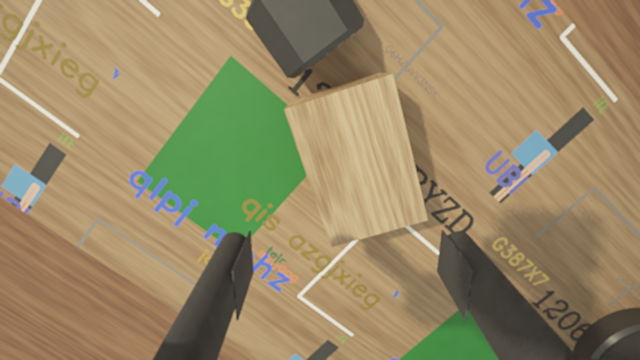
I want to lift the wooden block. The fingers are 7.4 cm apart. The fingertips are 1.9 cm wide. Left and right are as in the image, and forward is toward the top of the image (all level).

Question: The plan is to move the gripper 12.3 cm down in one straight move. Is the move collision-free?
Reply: No
